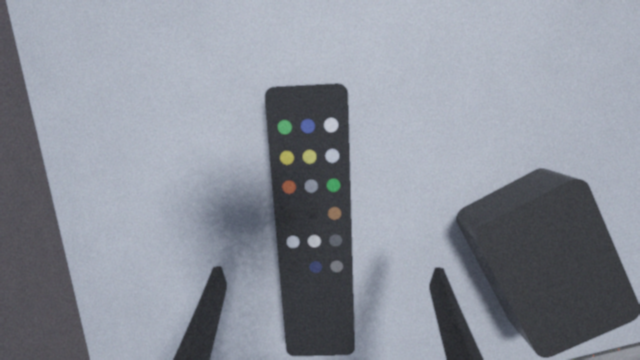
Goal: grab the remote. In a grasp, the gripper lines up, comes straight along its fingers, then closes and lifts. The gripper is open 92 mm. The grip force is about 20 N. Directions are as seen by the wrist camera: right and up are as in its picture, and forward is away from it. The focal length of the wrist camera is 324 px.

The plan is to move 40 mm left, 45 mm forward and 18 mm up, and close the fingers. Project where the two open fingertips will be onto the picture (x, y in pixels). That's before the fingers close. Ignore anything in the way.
(179, 221) and (336, 222)

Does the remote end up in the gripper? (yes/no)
no

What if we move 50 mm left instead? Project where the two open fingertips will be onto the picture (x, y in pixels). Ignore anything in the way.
(113, 275) and (318, 276)

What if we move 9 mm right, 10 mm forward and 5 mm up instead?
(249, 258) and (442, 259)
